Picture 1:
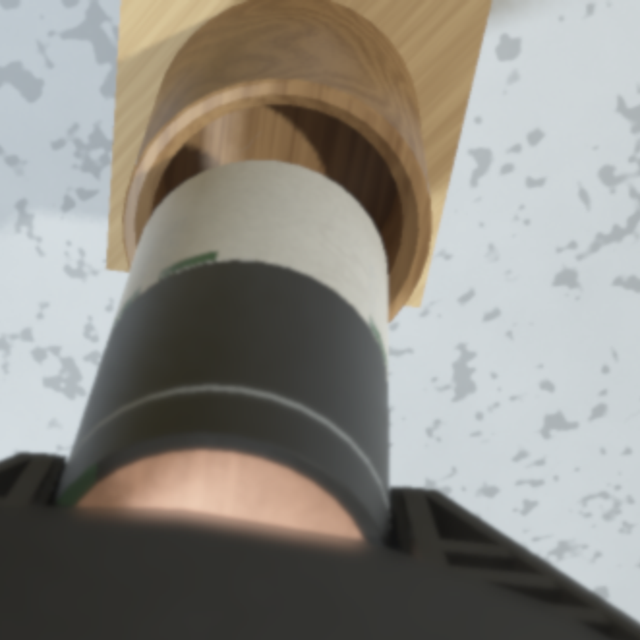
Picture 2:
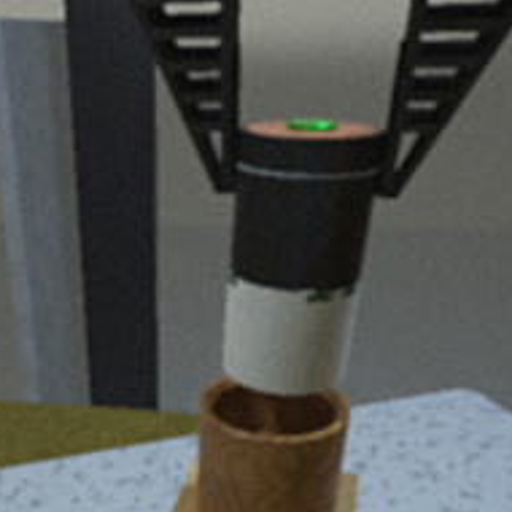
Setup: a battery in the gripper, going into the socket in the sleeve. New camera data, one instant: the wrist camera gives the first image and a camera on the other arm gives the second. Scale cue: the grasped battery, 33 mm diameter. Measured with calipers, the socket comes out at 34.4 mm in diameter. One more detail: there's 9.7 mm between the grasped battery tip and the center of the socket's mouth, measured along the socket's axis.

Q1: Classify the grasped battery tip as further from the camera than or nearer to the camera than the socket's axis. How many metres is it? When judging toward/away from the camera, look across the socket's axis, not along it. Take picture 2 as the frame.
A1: further, 0.0018 m

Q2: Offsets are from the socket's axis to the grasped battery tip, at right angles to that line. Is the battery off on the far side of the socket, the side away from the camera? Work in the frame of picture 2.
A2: Yes

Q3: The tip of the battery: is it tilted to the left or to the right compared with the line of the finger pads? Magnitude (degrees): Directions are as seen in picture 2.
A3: left, 1°

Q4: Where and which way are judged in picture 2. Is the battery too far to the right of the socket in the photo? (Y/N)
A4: Y

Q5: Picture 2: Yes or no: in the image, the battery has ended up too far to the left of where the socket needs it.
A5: No

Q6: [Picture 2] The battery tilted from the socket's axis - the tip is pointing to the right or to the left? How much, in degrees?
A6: left, 1°
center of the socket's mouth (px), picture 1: (274, 236)
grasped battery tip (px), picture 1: (259, 281)
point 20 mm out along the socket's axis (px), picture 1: (268, 306)
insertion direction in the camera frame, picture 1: [0.12, -0.63, 0.77]
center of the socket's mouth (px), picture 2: (273, 401)
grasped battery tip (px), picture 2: (282, 368)
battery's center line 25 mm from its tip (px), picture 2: (293, 280)
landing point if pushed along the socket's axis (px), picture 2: (279, 399)
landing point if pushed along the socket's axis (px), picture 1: (262, 248)
